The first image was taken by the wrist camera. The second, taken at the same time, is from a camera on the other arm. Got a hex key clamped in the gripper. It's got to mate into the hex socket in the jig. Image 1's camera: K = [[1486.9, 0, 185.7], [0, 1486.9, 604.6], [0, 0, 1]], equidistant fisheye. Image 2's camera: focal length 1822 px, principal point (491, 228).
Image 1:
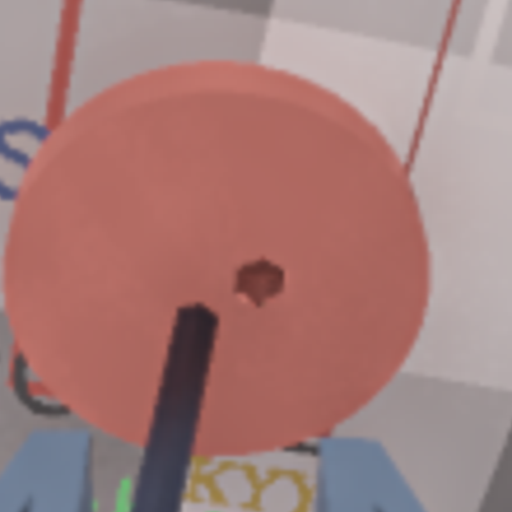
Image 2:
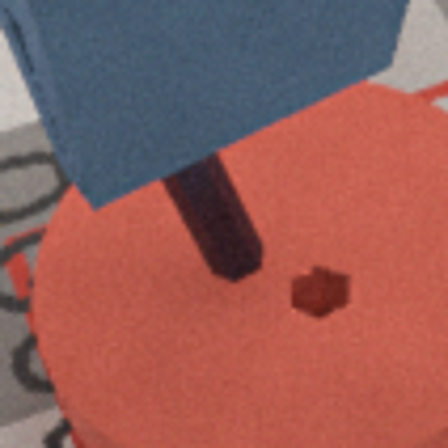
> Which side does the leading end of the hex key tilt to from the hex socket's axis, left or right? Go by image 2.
Right
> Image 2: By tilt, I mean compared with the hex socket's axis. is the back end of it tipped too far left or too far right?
left
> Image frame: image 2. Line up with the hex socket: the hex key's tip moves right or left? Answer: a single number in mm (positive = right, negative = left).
5
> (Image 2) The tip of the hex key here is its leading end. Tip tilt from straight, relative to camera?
5° toward the camera.
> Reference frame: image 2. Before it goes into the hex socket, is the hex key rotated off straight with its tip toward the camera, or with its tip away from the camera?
It's rotated with its tip toward the camera.
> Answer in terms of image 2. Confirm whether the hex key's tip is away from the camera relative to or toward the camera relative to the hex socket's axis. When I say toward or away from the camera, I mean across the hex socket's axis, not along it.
Away
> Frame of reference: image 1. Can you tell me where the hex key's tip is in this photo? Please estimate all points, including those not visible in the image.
(197, 319)
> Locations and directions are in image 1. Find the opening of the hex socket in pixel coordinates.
(259, 282)
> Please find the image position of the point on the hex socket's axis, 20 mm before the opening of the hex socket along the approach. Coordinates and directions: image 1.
(270, 432)
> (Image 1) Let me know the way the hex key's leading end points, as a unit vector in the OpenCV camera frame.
[0.14, -0.77, 0.62]
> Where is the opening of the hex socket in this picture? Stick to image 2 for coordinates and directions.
(319, 291)
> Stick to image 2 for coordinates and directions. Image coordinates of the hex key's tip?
(239, 262)
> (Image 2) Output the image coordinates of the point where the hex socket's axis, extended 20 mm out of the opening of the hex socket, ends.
(285, 88)
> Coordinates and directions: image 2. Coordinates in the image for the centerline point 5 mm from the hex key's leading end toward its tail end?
(214, 215)
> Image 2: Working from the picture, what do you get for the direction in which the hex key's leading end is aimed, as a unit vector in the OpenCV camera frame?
[0.22, 0.63, 0.75]
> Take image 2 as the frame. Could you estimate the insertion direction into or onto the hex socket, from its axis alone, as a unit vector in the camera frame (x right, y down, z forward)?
[0.03, 0.61, 0.79]
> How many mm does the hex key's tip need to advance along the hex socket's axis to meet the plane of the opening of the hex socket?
0 mm
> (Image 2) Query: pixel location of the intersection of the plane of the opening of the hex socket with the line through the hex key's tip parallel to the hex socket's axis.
(240, 266)
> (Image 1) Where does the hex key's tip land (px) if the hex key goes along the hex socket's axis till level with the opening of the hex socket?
(197, 316)
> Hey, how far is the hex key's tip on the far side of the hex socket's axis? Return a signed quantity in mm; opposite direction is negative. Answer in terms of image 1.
3
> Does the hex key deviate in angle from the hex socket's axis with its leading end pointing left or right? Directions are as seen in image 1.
Right
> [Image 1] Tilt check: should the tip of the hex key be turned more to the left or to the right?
left
